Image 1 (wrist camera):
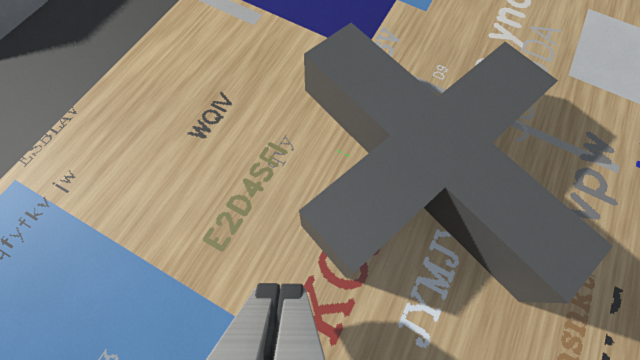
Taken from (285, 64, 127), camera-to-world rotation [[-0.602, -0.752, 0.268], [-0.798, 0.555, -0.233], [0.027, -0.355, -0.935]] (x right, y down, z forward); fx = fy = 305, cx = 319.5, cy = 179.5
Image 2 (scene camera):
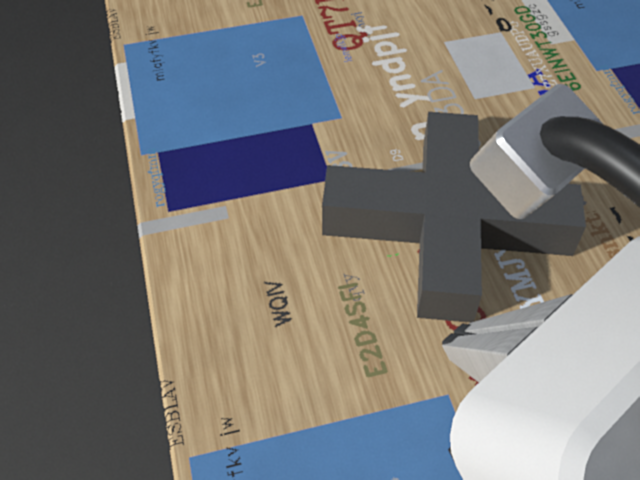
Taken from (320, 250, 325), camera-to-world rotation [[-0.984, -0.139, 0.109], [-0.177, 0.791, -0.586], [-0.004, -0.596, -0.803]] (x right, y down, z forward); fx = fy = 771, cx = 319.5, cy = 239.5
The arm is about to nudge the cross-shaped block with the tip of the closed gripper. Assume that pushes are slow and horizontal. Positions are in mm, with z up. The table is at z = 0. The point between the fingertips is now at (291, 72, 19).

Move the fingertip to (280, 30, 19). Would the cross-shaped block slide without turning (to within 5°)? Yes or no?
No

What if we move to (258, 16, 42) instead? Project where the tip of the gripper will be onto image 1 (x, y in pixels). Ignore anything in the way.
(511, 266)

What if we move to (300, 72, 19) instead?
(266, 272)

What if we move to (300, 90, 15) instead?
(221, 309)

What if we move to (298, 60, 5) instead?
(298, 260)
